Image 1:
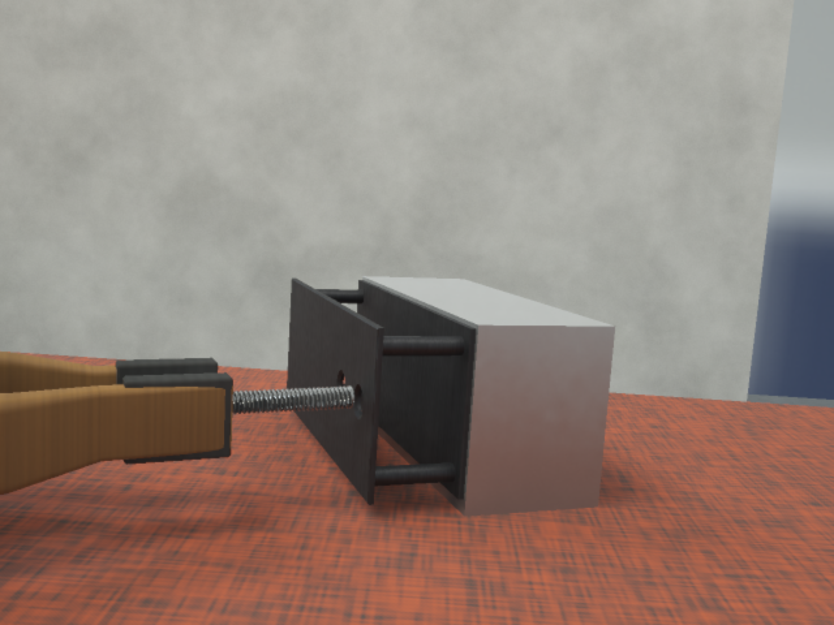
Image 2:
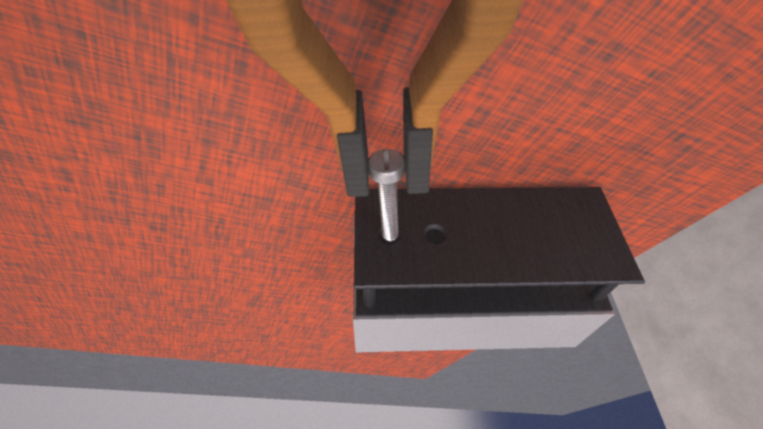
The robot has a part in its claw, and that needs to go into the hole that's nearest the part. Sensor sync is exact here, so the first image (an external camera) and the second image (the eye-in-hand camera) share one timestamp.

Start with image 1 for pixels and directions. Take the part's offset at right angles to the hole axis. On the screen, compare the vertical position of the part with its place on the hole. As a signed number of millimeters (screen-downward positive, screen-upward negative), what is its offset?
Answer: -1.2 mm
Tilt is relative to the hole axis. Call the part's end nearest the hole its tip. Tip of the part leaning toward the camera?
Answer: No
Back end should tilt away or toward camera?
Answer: away
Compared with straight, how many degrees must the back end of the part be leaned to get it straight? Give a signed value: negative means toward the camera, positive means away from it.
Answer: +4°
